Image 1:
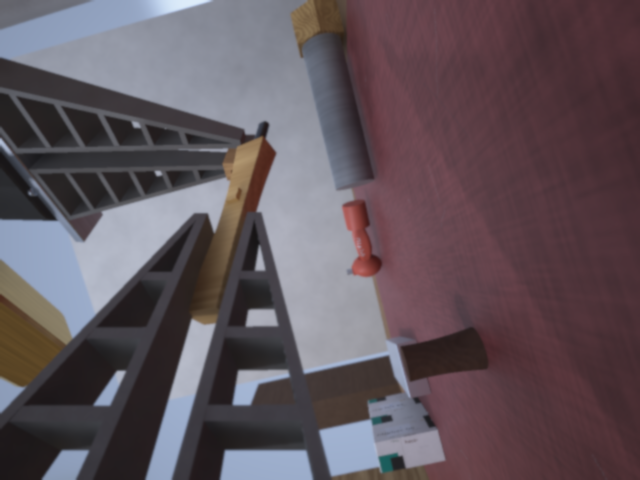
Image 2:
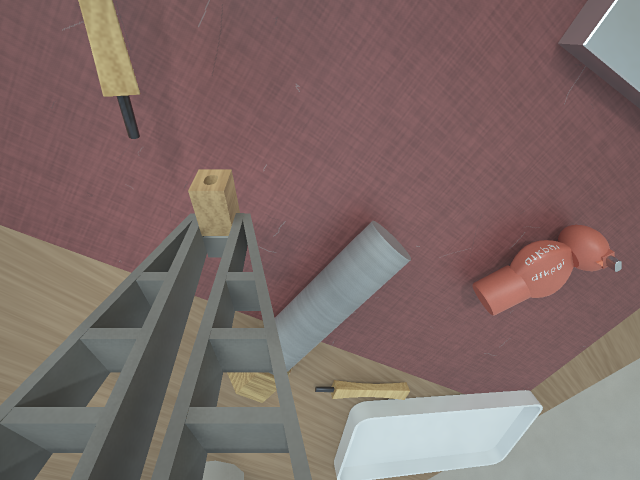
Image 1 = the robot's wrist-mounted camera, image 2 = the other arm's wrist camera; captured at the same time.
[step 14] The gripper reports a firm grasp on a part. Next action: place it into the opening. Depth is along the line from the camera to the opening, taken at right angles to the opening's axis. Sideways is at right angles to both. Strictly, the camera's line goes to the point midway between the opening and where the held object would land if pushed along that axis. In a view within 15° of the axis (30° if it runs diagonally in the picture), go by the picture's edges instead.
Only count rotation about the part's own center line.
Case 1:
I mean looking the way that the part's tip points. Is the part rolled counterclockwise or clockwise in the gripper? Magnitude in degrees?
counterclockwise, 27°

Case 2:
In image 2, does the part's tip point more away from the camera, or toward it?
away

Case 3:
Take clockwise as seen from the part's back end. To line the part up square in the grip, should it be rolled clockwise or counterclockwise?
clockwise

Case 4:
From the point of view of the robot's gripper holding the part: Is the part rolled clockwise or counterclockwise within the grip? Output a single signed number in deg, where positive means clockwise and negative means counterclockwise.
-27
